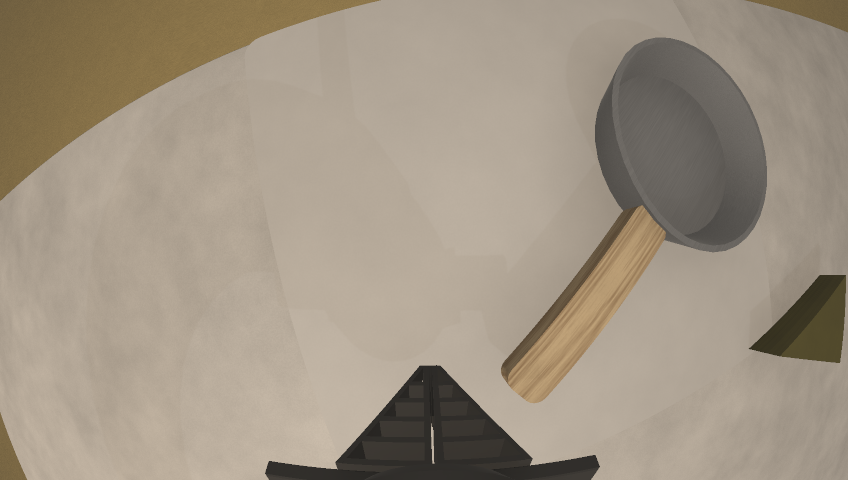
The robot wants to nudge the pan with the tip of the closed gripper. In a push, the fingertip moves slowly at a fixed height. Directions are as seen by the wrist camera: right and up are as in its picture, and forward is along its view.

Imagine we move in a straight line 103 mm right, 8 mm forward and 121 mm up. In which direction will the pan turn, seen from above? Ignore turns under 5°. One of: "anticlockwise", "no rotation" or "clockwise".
clockwise
